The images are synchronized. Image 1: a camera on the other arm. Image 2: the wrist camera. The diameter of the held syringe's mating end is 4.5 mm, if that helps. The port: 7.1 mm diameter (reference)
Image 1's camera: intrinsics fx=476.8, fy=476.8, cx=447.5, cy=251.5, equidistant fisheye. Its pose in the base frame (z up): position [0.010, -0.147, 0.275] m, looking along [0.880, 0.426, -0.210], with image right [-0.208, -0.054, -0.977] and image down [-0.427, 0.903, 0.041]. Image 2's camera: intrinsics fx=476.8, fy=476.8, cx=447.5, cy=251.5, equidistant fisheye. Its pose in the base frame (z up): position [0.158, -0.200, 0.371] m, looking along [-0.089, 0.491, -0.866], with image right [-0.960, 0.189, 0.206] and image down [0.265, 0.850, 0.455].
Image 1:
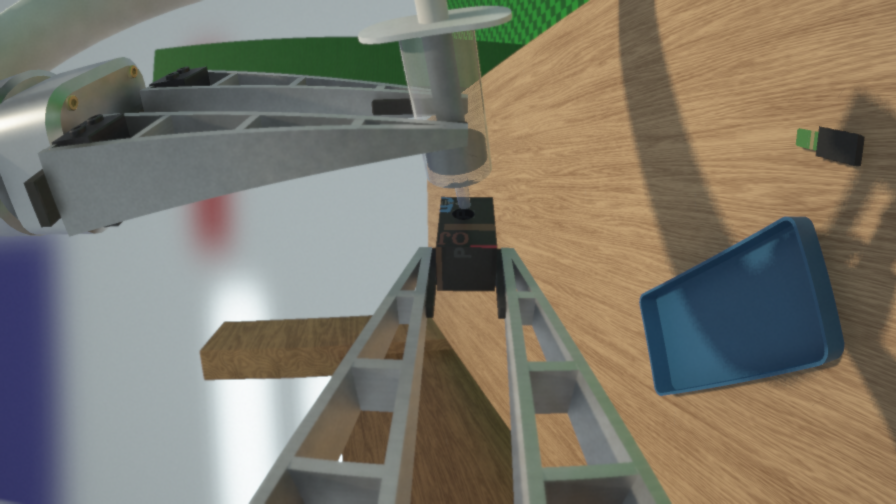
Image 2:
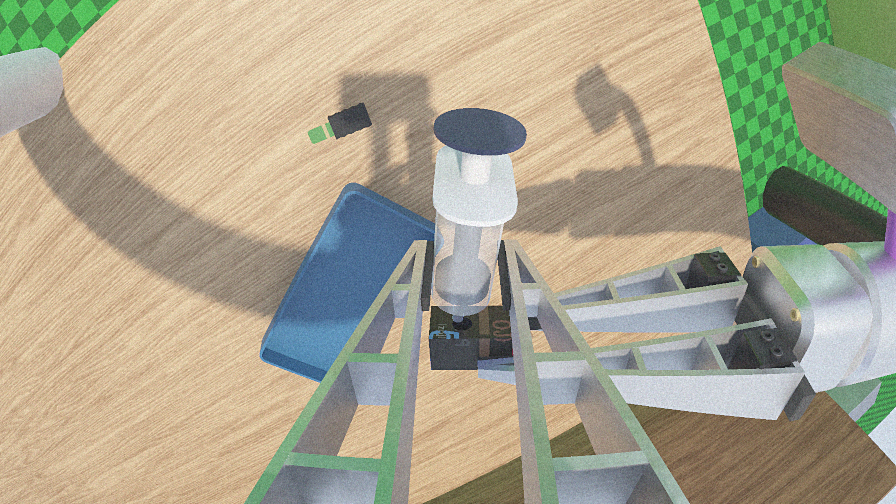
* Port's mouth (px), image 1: (463, 214)
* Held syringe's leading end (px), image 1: (464, 205)
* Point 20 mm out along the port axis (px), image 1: (463, 154)
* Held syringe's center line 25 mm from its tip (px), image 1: (453, 134)
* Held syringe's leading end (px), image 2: (457, 318)
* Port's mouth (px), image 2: (462, 323)
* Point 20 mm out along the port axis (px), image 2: (461, 278)
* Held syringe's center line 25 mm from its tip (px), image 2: (464, 267)
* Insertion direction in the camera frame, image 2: [0.03, 0.83, 0.56]
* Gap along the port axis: 2.1 mm
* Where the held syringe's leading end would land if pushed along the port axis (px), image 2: (457, 323)
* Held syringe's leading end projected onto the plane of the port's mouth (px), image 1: (464, 211)

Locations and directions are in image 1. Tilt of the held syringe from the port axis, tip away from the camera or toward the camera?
Away

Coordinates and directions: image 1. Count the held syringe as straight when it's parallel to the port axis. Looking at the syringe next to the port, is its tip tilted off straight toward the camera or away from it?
Its tip is tilted off away from the camera.

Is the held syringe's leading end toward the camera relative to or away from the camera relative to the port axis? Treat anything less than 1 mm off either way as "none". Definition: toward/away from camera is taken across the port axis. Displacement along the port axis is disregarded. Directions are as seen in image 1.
Away

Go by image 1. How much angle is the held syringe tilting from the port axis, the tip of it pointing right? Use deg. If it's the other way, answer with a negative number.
8

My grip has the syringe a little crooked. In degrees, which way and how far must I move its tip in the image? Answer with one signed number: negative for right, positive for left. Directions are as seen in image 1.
8°

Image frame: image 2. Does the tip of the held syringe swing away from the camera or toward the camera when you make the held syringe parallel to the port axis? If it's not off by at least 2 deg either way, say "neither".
Toward
